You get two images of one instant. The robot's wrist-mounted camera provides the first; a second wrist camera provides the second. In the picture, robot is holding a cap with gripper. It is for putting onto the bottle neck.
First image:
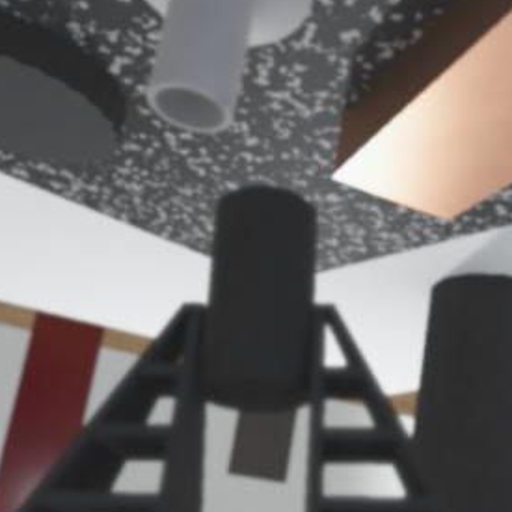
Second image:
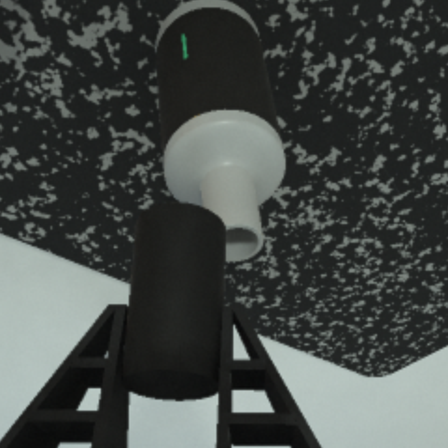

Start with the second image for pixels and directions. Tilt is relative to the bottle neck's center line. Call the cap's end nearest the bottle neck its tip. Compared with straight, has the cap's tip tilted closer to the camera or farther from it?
Closer to the camera.
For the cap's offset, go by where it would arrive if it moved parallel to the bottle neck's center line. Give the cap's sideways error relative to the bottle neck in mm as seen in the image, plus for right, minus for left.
-9.8 mm
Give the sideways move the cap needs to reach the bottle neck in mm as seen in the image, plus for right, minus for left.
+9.8 mm
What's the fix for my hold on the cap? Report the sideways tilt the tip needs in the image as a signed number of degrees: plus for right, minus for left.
-8°
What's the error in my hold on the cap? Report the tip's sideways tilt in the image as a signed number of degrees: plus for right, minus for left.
8°
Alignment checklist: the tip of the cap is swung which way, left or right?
right
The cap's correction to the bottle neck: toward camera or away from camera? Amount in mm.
Away from camera, 14.4 mm.
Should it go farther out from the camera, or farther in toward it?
Farther out from the camera, 14.4 mm.
